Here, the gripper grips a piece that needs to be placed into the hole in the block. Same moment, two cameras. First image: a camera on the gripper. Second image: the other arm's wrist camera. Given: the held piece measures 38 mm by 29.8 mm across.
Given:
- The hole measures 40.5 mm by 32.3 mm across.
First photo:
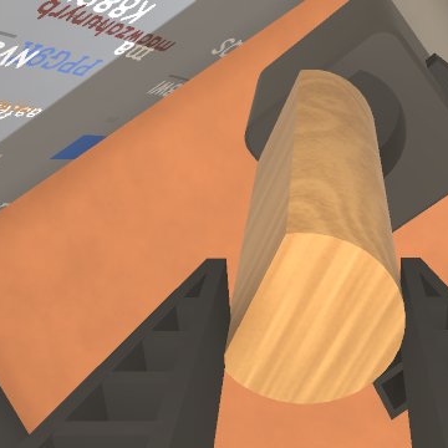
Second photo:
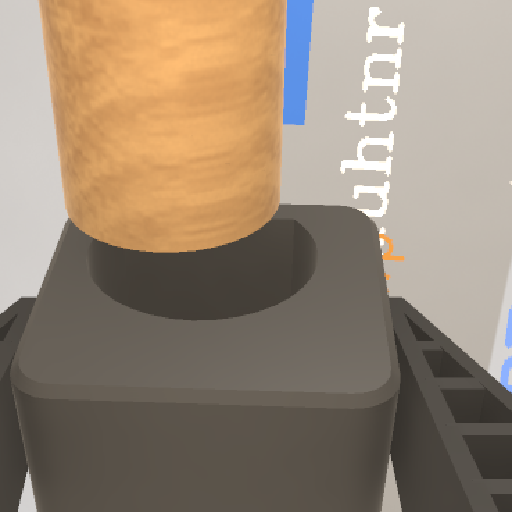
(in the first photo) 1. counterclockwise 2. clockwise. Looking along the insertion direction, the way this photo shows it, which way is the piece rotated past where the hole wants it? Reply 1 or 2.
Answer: 1
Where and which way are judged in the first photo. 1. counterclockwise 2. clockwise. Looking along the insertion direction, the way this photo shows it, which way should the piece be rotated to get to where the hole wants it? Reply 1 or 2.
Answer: 2
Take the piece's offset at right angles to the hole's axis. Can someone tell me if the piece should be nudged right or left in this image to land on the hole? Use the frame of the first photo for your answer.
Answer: It should be nudged right.
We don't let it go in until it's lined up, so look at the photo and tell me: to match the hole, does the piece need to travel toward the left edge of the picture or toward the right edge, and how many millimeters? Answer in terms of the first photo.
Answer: Toward the right edge, 8.9 mm
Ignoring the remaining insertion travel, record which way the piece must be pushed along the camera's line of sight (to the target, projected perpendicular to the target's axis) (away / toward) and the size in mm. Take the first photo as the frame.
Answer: Away, 2.5 mm
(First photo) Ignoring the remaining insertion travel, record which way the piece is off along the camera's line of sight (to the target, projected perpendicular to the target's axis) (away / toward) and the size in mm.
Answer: Toward, 2.5 mm
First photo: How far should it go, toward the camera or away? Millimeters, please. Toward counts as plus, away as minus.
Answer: -2.5 mm
